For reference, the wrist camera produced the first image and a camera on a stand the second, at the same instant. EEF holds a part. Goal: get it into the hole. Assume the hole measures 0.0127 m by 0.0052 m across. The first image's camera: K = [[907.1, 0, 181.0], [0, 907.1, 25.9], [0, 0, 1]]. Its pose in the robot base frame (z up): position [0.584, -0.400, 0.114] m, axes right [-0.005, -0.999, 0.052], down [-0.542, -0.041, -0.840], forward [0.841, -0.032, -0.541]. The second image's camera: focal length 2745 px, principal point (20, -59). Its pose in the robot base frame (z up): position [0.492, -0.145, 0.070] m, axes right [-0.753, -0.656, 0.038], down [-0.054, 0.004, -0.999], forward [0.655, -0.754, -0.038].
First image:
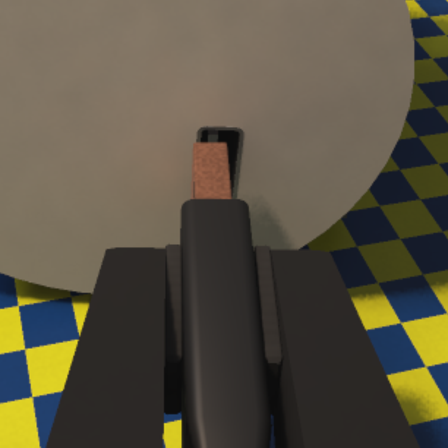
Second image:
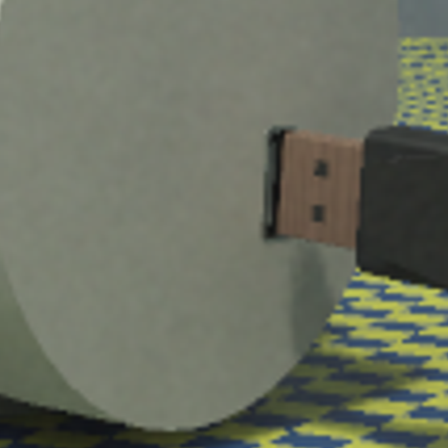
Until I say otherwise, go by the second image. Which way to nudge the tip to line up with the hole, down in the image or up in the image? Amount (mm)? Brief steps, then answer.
Tip at (290, 181), hole at (279, 184)
Gap along the axis ≈ 2.5 mm
Pushed straight in, it lands at (273, 179)
Its miss has a component of 3.9 px up in the image
Scale that way ≈ 8.5 px/mm
Offset = 3.9 / 8.5 = 0.5 mm
=> 0.5 mm down

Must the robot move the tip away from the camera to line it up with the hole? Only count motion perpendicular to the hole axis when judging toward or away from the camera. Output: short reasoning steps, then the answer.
The second image: tip at (290, 181), hole at (279, 184)
The first image: tip at (208, 173), hole at (217, 165)
Let g be the gap along the axis, d the offset away from the second image's camera, and s the offset downward in the second image
s ≈ -0.5 mm
In the second image it looks 1.2 mm out along the axis: 0.82 g + 0.57 d = 1.2
In the first image it looks -1.3 mm across the axis (right is positive): 0.97 d - 0.26 s = -1.3
Solving: g = 2.5 mm, d = -1.5 mm
=> yes

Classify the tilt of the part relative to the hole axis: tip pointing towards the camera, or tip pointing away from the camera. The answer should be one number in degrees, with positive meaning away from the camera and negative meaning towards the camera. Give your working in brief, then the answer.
If it were straight, the part would be seen about 55° from end-on
It's seen about 57° from end-on
Its back end leans 57 - 55 = 2° away from the camera, so its tip points towards the camera
=> -2

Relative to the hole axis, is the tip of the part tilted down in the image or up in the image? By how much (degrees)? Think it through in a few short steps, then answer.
Tip at (290, 181)
10 mm back along its center line: (362, 195)
If it were straight, that would be at (361, 191)
The difference has a component of 3.9 px down in the image
At about 8.74 px/mm, that's 3.9 / 8.74 = 0.4 mm
Its back end leans asin(0.4 / 10) = 2° that way, so its tip points up in the image
=> 2° up
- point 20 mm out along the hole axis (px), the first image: (223, 277)
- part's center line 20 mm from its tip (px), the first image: (215, 295)
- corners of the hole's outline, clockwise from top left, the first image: (201, 129), (240, 130), (232, 200), (195, 198)
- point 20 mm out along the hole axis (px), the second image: (423, 203)
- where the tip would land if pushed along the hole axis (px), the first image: (207, 161)

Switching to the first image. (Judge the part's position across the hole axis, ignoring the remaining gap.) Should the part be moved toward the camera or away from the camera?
away from the camera
